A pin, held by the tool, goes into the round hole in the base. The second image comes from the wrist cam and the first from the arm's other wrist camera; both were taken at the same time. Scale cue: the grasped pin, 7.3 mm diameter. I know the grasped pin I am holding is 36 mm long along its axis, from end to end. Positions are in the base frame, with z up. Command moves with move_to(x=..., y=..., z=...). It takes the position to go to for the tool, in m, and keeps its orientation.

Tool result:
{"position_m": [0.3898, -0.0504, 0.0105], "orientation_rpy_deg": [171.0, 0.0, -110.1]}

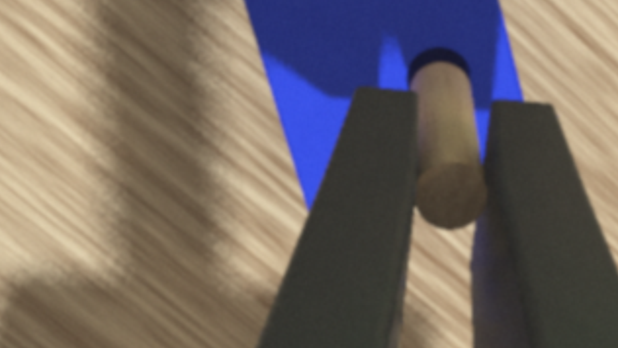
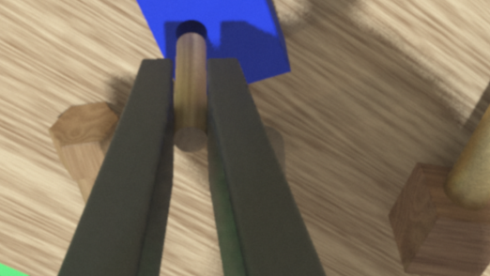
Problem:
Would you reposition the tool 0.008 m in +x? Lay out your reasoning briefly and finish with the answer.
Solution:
Now at [0.3898, -0.0504, 0.0105]
Move by [0.0080, 0.0000, 0.0000]
x: 0.3898 + 0.0080 = 0.3978
y: -0.0504 + 0.0000 = -0.0504
z: 0.0105 + 0.0000 = 0.0105
=> move_to(x=0.3978, y=-0.0504, z=0.0105)
